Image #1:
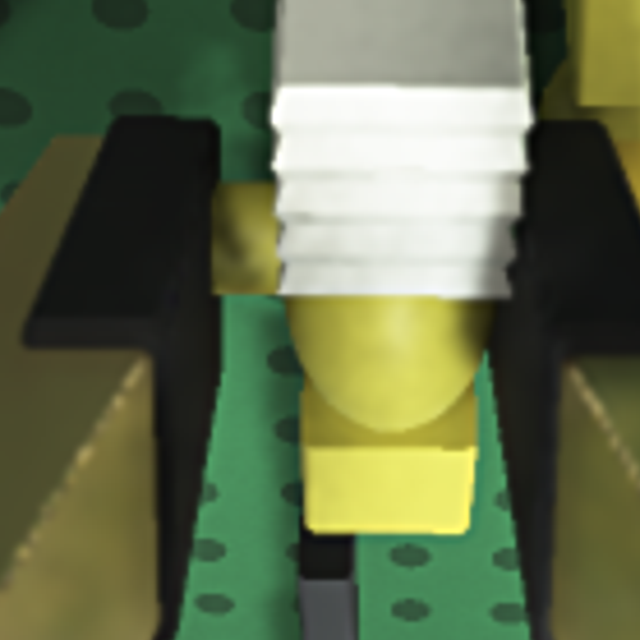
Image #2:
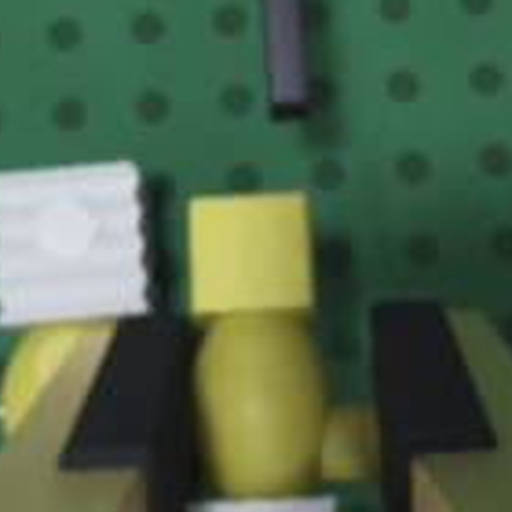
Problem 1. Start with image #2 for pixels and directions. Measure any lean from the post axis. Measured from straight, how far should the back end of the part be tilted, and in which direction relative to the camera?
4°, away from the camera
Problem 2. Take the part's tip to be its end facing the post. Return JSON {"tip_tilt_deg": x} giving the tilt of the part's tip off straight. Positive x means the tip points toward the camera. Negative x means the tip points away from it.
{"tip_tilt_deg": -4}
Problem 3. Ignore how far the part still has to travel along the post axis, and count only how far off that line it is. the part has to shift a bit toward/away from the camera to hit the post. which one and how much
toward, 1.5 mm
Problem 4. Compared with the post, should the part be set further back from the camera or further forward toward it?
Further forward
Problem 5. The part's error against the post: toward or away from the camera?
Away
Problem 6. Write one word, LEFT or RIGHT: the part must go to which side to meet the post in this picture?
RIGHT
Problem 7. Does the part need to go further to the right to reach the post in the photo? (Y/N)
Y
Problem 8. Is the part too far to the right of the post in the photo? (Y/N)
N
